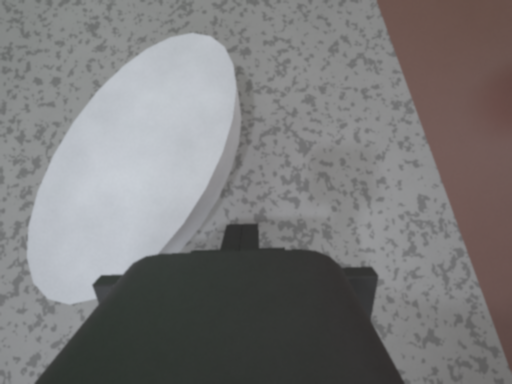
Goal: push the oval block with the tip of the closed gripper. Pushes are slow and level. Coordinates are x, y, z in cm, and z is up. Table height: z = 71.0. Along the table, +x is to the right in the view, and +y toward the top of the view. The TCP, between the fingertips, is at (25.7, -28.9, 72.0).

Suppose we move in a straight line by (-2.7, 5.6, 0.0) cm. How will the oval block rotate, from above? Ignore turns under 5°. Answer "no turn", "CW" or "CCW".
CCW

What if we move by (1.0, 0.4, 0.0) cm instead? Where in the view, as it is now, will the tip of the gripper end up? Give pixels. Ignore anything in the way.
(261, 228)
